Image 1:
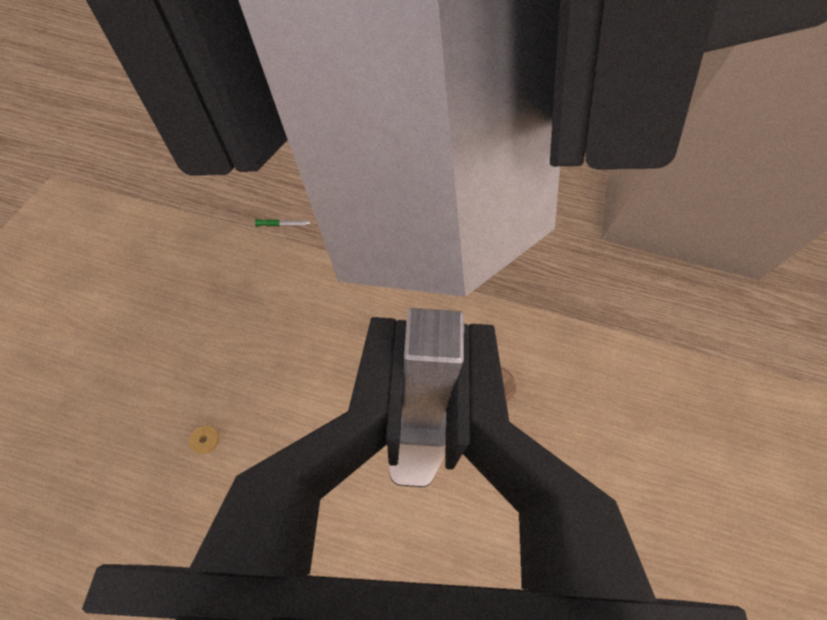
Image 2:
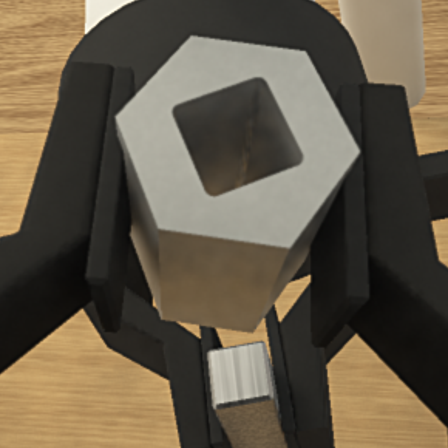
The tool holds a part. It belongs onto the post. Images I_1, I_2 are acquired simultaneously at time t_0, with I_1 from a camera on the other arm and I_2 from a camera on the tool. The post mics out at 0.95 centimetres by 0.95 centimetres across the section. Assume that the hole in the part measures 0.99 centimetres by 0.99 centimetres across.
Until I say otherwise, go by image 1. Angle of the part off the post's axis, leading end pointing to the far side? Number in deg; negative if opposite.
-16
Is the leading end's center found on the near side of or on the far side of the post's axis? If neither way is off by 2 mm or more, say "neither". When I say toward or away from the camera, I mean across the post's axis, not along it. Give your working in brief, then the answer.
Image 1: leading end at (433, 223), post at (435, 333)
Image 2: leading end at (216, 248), post at (239, 372)
Let g be the gap along the axis, d the offset away from image 1's camera, and s the offset to the right in image 1
s ≈ -2.2 mm
In image 1 it looks 10.7 mm out along the axis: 0.43 g + 0.9 d + 0.03 s = 10.7
In image 2 it looks 15.1 mm out along the axis: 0.43 g - 0.86 d + 0.28 s = 15.1
Solving: g = 30.9 mm, d = -2.8 mm
Answer: Near side
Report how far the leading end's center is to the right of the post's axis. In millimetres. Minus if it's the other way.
-2.2
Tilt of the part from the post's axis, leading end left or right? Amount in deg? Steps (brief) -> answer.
Leading end at (433, 223)
10 mm back along its center line: (419, 123)
If it were straight, that would be at (442, 143)
The difference has a component of 26.6 px left
At about 12.17 px/mm, that's 26.6 / 12.17 = 2.2 mm
Its tail end leans asin(2.2 / 10) = 13° that way, so its leading end points right
Answer: 13 deg right
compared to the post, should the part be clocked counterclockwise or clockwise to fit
clockwise
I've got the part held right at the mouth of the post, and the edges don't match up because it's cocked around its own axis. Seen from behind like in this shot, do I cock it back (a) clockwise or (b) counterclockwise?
a
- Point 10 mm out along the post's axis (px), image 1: (440, 303)
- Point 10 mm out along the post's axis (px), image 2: (228, 343)
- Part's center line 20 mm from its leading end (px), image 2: (226, 195)
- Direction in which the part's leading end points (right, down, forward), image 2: [-0.03, 0.53, 0.85]
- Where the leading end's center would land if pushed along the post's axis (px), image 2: (251, 353)
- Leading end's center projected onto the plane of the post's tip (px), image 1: (419, 347)
